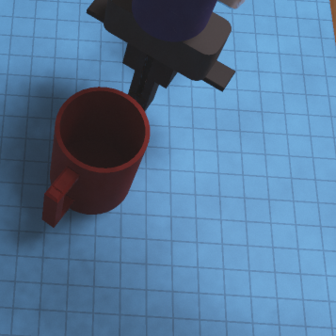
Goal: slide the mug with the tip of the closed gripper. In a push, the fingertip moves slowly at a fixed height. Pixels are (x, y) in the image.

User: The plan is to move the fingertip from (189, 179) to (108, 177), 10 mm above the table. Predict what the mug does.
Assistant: It slides along with almost no turn.
